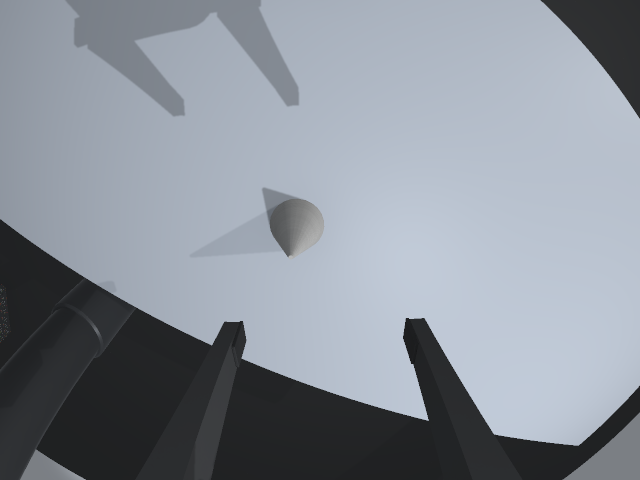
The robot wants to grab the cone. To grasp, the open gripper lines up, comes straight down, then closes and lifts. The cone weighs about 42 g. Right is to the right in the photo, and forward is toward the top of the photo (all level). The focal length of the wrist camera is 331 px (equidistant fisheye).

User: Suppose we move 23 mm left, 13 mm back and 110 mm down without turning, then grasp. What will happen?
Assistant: It's held firmly, and lifts cleanly.

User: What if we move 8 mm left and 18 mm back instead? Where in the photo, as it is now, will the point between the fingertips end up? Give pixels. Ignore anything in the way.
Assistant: (306, 359)

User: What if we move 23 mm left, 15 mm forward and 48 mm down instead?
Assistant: (282, 254)

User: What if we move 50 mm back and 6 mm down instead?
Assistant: (323, 392)

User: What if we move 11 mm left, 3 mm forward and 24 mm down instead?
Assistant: (302, 296)

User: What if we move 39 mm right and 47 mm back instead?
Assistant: (396, 396)

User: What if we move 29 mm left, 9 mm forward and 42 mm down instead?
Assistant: (270, 268)

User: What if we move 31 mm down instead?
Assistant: (323, 293)

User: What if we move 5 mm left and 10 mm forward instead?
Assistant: (312, 312)
